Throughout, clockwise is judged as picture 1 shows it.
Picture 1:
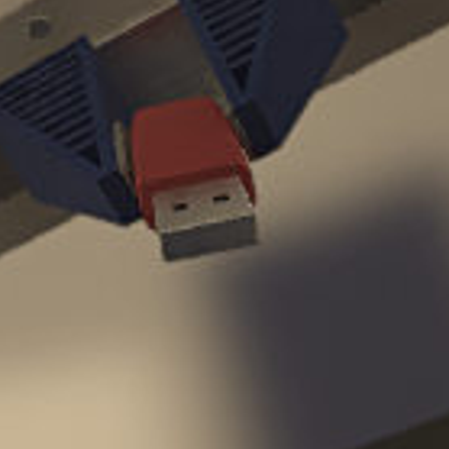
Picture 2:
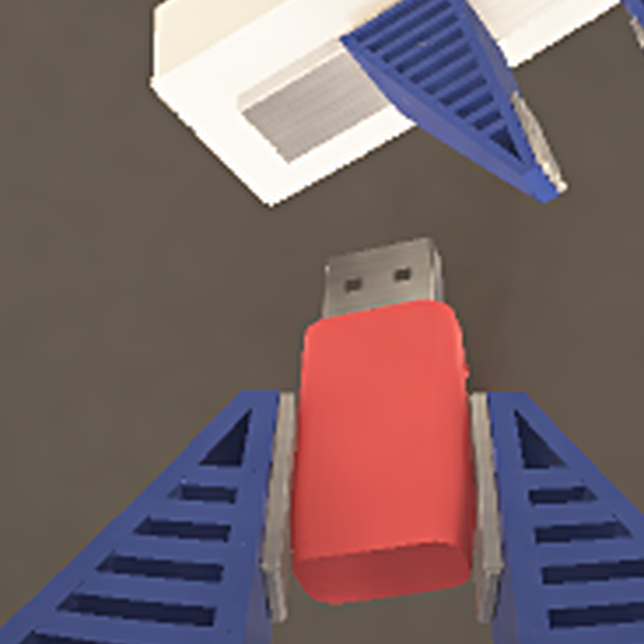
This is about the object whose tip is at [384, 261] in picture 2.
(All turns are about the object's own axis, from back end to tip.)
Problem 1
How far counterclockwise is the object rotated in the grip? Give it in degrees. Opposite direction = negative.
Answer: -16

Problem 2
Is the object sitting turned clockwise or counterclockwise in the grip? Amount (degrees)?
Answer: Clockwise, 16°
